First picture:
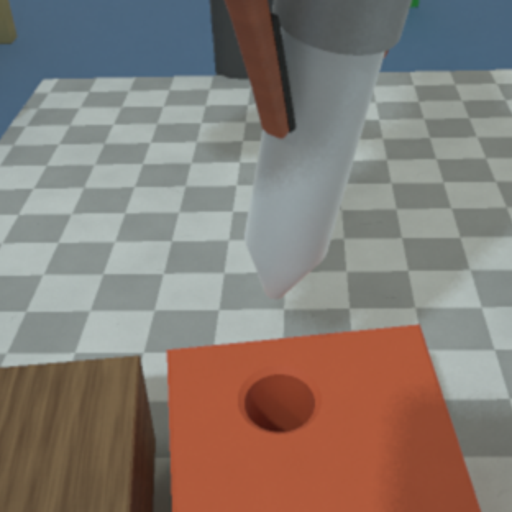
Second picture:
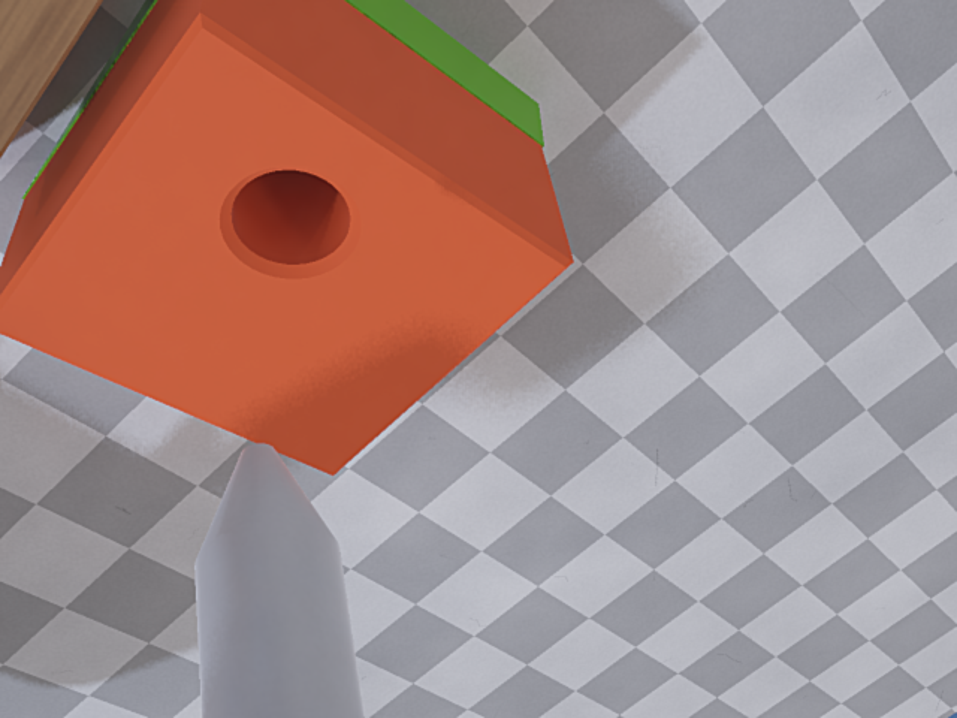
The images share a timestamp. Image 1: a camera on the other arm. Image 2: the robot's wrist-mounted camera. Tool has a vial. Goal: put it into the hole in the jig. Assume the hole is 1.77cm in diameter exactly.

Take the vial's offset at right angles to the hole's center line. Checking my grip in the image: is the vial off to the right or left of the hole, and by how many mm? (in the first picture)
Left, 0.8 mm
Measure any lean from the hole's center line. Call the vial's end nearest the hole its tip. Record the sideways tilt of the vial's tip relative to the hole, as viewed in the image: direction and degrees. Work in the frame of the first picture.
Left, 10°
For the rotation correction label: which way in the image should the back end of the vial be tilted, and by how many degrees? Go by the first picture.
Left, 10°
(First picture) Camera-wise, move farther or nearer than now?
Farther
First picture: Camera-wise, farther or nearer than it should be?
Nearer
